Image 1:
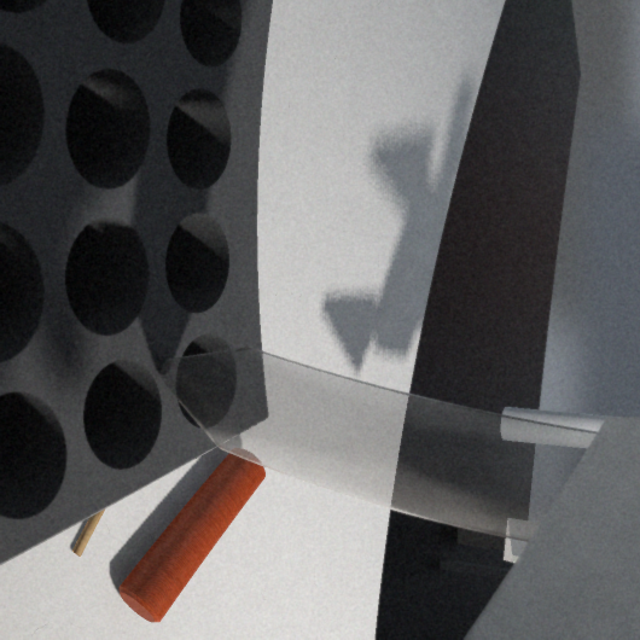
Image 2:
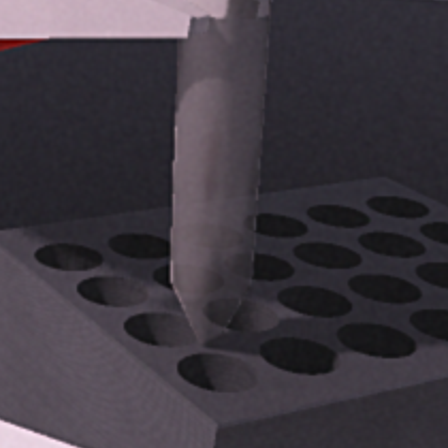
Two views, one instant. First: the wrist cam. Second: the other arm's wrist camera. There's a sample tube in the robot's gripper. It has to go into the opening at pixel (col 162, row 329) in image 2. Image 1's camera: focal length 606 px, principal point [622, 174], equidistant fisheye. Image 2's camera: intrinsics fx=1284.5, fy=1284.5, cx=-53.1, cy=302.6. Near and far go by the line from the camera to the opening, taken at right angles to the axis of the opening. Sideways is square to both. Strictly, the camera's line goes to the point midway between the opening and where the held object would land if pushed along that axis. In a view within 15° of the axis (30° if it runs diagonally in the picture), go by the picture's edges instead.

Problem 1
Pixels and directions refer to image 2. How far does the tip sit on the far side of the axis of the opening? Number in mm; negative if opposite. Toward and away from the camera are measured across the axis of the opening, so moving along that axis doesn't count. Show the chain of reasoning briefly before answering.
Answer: Image 2: tip at [207, 340], opening at [162, 329]
Image 1: tip at [169, 371], opening at [124, 415]
Let g be the gap along the axis, d the offset away from image 2's camera, and s the offset to the right in image 2
s ≈ 12.1 mm
In image 2 it looks -1.3 mm out along the axis: 0.9 g + 0.44 d - 0.01 s = -1.3
In image 1 it looks 6.7 mm out along the axis: 0.67 g - 0.74 d + 0.08 s = 6.7
Solving: g = 1.7 mm, d = -6.2 mm
Answer: -6.2
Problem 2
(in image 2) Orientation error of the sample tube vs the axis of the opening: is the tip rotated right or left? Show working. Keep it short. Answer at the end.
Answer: Tip at [207, 340]
50 mm back along its center line: [216, 166]
If it were straight, that would be at [233, 158]
The difference has a component of 16.0 px left
At about 4.2 px/mm, that's 16.0 / 4.2 = 3.8 mm
Its tail end leans asin(3.8 / 50) = 4° that way, so its tip points right
Answer: right
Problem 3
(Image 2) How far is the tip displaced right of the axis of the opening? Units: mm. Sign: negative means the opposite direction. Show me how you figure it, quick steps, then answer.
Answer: Tip at [207, 340], opening at [162, 329]
Gap along the axis ≈ 1.7 mm
Pushed straight in, it lands at [207, 345]
Its miss has a component of 46.5 px right
Scale that way ≈ 3.84 px/mm
Offset = 46.5 / 3.84 = 12.1 mm
Answer: 12.1
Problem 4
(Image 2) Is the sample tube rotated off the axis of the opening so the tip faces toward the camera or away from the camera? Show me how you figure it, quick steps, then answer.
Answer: Tip at [207, 340]
50 mm back along its center line: [216, 166]
If it were straight, that would be at [233, 158]
The difference has a component of 7.9 px toward the camera
At about 1.31 px/mm, that's 7.9 / 1.31 = 6.0 mm
Its tail end leans asin(6.0 / 50) = 7° that way, so its tip points away from the camera
Answer: away
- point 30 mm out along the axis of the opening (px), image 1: [242, 454]
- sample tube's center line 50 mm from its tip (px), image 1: [395, 450]
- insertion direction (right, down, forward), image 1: [-1.00, -0.02, 0.06]
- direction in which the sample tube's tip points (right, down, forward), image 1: [-0.99, -0.16, 0.02]
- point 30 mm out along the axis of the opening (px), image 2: [175, 225]
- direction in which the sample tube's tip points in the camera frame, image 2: [0.06, 0.85, 0.52]
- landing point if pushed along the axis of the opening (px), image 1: [163, 369]
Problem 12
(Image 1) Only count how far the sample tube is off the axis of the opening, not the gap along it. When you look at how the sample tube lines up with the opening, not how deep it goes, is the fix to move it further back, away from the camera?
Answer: No
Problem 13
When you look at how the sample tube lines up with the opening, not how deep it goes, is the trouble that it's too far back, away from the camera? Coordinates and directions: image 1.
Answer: Yes
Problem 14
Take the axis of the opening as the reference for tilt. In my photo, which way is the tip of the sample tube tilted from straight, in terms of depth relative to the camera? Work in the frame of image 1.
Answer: Toward the camera
